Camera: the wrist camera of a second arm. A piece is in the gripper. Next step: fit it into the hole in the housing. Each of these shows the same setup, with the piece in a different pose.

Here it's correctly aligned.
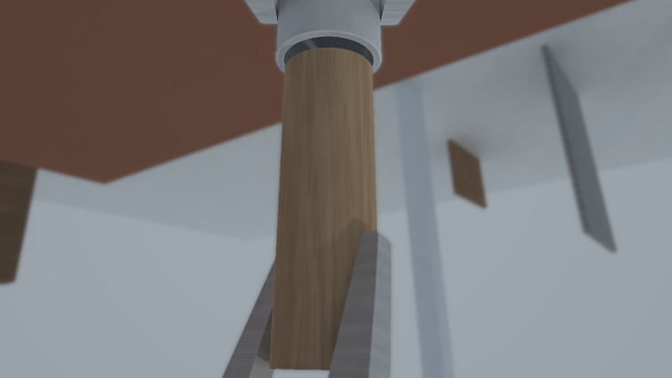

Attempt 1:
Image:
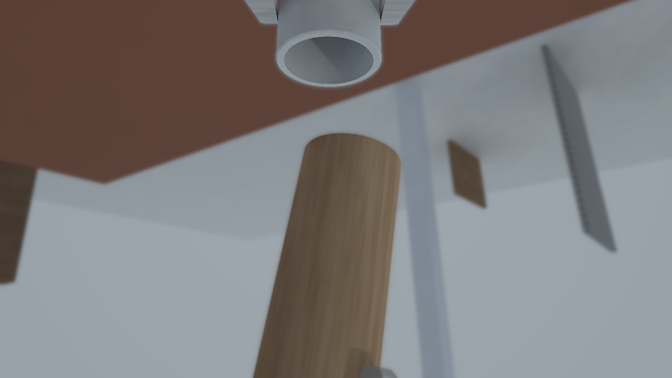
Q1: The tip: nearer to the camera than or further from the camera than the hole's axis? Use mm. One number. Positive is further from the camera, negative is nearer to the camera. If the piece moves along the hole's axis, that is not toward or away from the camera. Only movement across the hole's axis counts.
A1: -3.5
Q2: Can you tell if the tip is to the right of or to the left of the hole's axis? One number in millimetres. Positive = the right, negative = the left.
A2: 5.6
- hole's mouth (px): (328, 62)
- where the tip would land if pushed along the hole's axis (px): (351, 54)

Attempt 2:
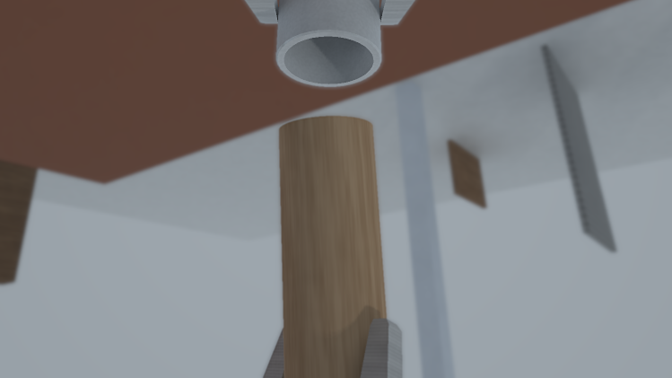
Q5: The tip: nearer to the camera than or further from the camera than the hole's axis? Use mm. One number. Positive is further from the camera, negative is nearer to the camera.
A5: -2.4
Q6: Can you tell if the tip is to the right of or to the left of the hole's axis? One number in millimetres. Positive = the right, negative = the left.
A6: -0.5
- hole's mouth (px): (328, 62)
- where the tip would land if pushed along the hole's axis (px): (326, 57)

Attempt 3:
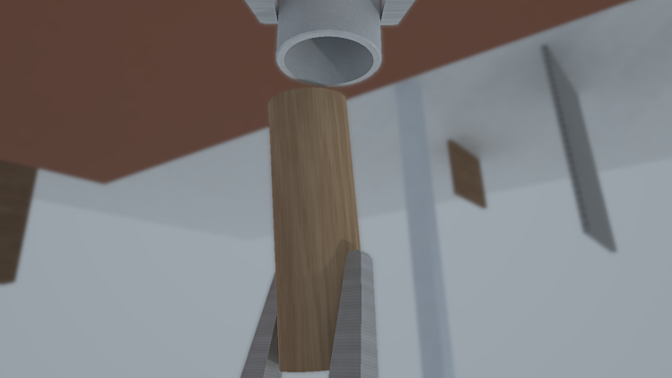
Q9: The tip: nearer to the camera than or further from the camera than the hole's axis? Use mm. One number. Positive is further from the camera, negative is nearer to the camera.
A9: 17.3
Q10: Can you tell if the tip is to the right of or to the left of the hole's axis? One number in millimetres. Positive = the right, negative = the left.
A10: -5.5
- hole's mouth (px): (328, 62)
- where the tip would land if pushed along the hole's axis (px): (307, 93)

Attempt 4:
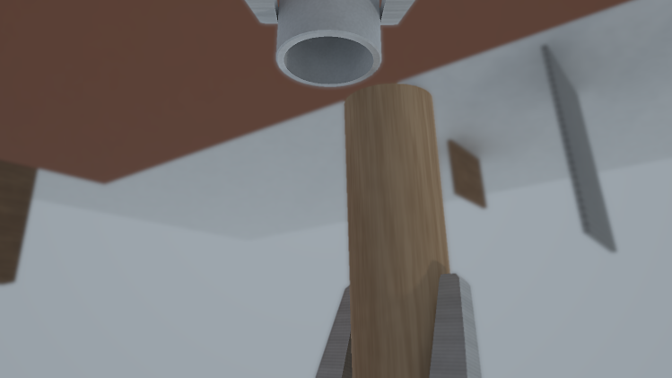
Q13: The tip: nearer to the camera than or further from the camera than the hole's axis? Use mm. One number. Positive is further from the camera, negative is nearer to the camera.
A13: 3.5
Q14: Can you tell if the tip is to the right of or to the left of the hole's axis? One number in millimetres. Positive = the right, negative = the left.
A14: 14.7
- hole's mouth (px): (328, 62)
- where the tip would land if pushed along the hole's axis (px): (386, 68)

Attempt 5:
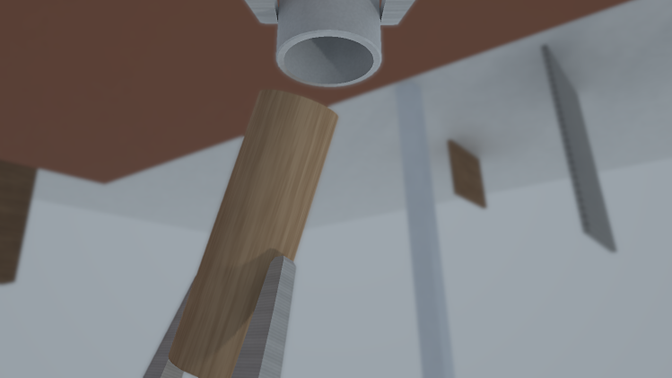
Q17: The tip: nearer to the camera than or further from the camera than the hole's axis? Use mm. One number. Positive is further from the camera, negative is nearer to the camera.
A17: 10.4
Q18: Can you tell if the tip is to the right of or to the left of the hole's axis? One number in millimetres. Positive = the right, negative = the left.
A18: -7.4
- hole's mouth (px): (328, 62)
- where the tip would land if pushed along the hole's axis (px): (300, 81)

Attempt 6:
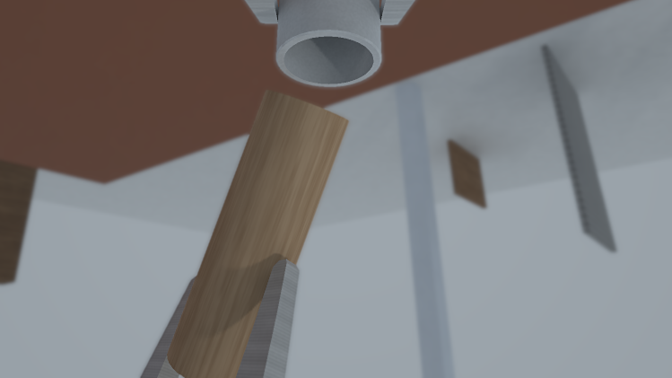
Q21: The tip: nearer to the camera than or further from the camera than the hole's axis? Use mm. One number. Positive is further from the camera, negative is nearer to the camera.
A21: 2.6
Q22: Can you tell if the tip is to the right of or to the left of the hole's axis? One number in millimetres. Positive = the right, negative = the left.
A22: -5.0
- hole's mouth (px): (328, 62)
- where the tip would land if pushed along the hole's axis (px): (308, 67)

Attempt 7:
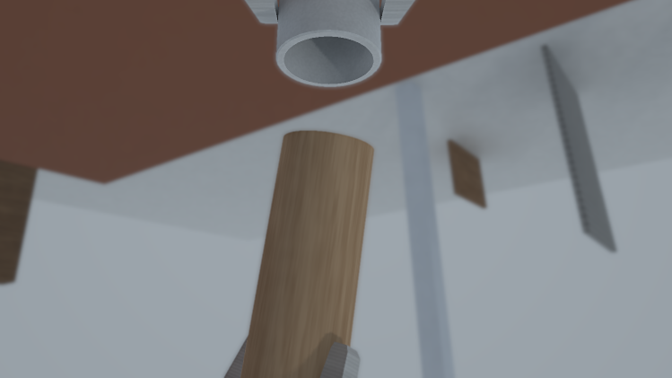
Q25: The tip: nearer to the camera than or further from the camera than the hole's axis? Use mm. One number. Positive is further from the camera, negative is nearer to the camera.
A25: 2.0
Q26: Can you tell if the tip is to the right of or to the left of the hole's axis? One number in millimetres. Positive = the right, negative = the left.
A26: 0.2
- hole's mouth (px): (328, 62)
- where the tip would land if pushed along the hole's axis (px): (329, 66)
